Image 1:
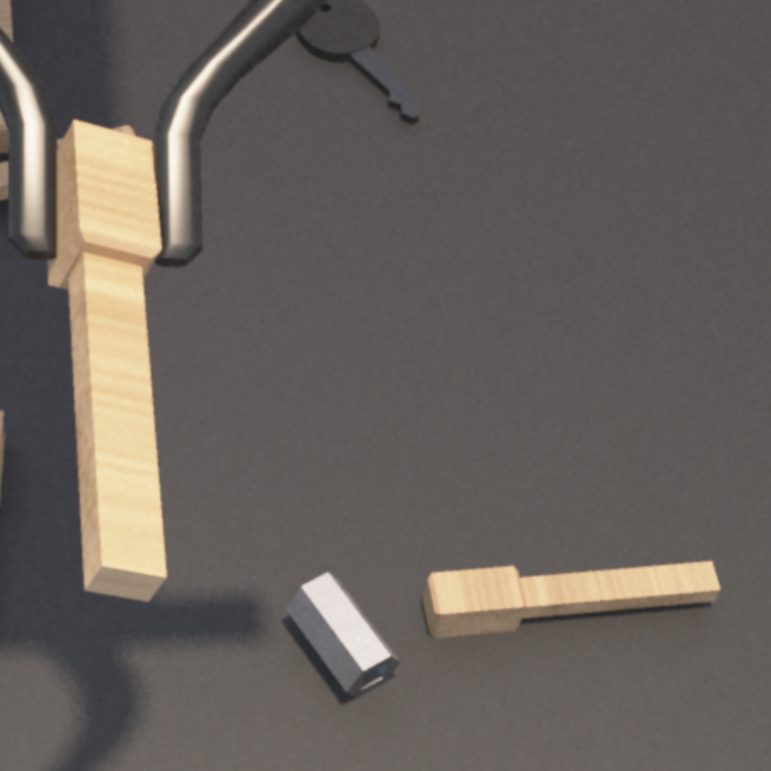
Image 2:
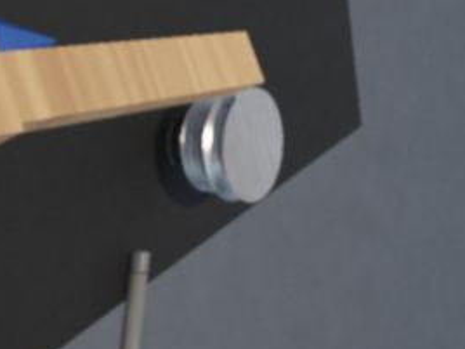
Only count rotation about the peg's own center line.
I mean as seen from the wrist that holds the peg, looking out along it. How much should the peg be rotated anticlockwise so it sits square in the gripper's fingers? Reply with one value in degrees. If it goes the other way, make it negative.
-15
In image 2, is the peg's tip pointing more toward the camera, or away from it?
Away
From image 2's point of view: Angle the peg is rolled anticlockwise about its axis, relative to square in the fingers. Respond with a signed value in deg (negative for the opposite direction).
15
